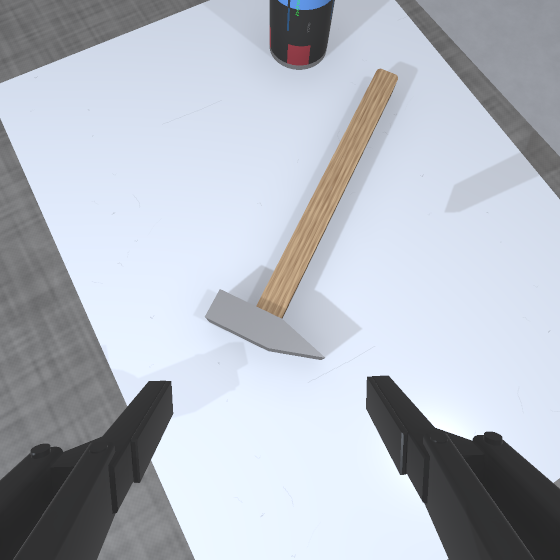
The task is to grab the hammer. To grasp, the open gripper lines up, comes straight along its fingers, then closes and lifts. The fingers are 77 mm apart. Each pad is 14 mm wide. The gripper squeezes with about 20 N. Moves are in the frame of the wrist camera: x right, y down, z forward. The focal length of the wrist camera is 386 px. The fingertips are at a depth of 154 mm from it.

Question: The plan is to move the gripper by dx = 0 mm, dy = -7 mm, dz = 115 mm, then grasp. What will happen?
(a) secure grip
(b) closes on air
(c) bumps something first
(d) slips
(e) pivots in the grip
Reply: a

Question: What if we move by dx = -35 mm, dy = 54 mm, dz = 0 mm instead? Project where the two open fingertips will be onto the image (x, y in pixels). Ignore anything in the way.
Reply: [83, 533] and [278, 526]

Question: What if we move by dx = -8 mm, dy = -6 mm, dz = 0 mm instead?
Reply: [153, 381] and [346, 376]

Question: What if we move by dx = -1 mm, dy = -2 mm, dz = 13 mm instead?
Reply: [179, 383] and [357, 379]
